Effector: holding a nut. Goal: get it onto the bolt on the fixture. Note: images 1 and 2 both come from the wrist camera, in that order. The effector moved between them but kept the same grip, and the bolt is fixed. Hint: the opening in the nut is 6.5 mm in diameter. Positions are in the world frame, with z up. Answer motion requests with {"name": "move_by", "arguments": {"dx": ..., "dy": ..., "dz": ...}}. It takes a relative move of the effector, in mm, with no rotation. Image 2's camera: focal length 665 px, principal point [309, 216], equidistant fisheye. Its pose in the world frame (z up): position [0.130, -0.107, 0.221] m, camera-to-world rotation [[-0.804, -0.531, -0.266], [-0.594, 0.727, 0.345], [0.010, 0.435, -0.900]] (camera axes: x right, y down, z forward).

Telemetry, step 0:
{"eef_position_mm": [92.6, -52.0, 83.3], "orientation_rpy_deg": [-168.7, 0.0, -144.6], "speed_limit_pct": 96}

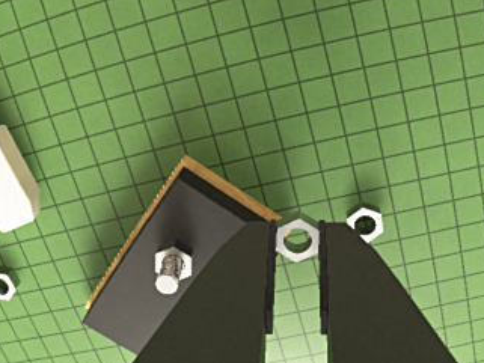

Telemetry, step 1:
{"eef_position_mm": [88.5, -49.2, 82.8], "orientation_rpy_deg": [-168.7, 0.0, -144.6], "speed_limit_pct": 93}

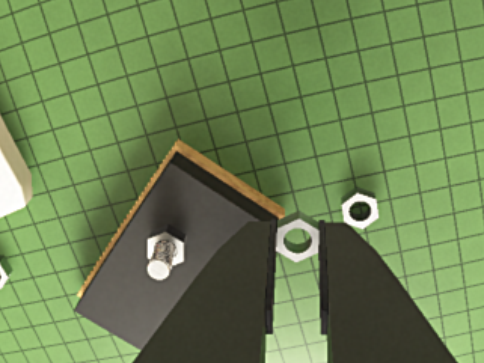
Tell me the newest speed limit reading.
93%
